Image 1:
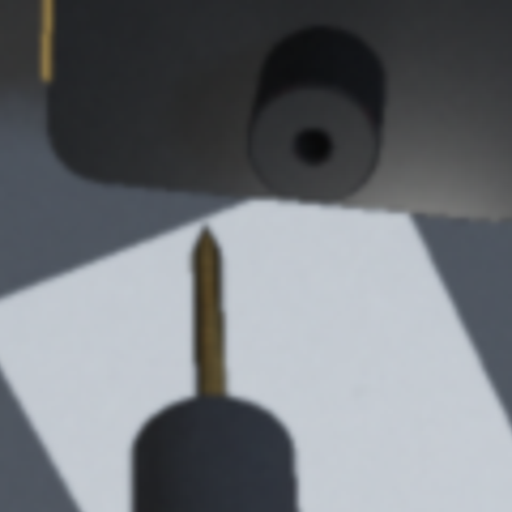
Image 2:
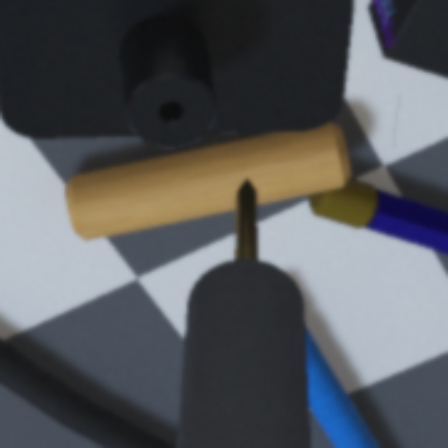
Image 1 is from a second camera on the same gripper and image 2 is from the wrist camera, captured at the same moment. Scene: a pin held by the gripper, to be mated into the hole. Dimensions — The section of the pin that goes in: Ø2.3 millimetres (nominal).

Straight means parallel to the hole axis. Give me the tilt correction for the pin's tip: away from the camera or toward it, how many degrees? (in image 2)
Toward the camera, 12°
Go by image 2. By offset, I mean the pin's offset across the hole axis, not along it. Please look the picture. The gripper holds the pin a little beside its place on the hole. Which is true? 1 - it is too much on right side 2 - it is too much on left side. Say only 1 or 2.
1
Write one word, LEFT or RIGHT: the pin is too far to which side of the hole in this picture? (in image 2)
RIGHT
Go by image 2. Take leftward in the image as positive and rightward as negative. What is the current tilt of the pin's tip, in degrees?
-6°
